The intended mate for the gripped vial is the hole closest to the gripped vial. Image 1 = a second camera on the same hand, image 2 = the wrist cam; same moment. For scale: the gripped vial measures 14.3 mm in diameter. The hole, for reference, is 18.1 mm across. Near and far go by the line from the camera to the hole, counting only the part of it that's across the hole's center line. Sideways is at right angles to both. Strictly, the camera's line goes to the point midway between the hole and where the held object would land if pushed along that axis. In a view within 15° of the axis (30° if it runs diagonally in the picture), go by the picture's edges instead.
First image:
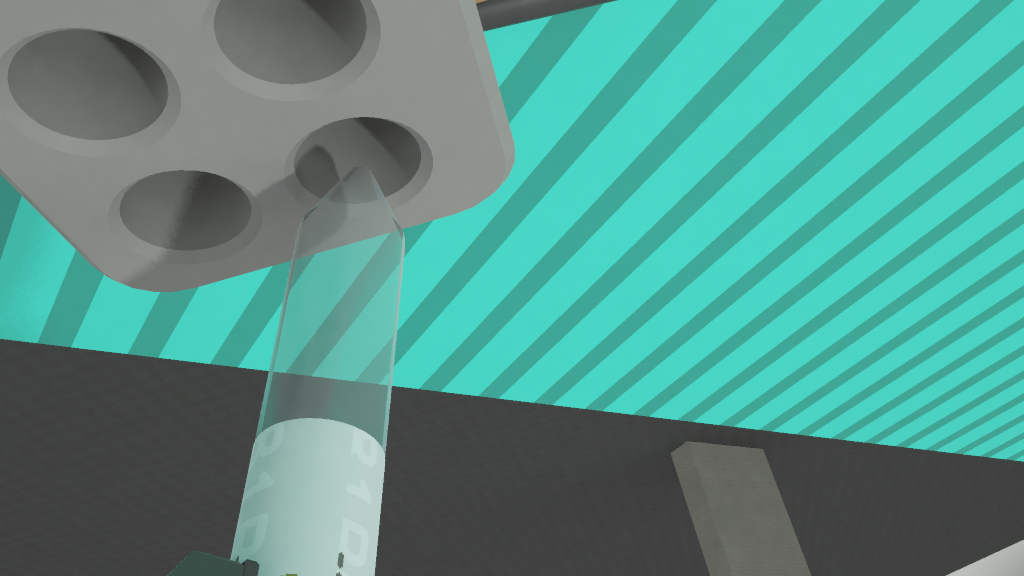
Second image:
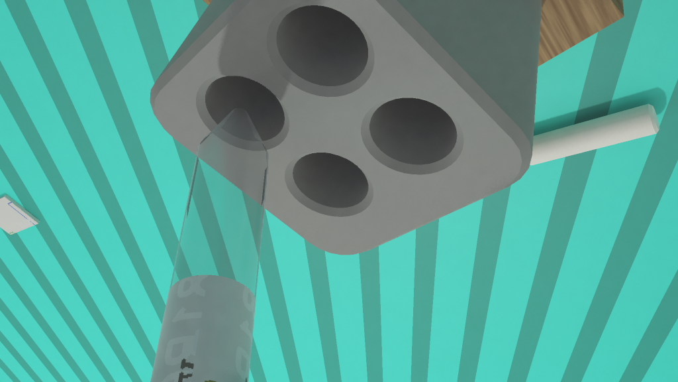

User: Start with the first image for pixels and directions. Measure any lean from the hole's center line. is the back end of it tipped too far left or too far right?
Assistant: left
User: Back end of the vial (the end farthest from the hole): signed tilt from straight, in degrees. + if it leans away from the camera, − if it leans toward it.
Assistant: -8.3°
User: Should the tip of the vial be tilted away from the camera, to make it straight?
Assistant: No
